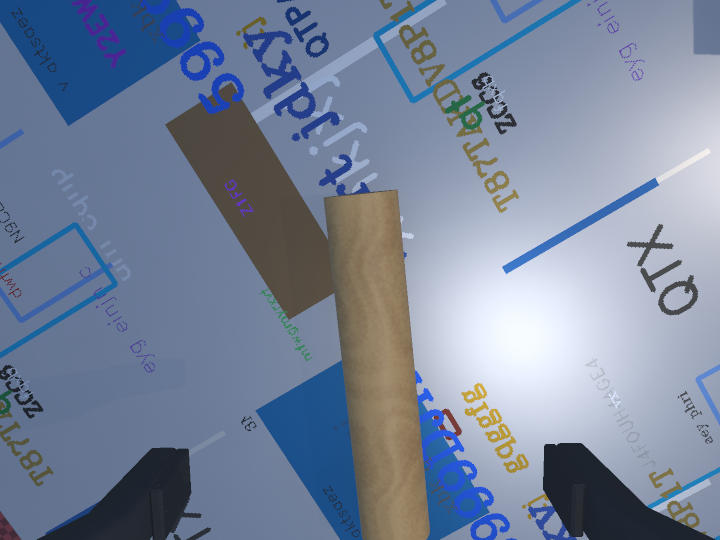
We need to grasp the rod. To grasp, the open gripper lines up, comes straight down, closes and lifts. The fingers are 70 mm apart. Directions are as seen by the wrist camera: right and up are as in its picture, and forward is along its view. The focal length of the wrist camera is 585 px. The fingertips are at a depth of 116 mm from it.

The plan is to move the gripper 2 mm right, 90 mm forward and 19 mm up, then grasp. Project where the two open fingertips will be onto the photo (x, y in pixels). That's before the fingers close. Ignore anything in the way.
[270, 329] and [469, 326]

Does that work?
No.

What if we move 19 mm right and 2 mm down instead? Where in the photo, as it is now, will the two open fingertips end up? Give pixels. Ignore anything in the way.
[285, 481] and [638, 477]

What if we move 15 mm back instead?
[164, 501] and [570, 496]
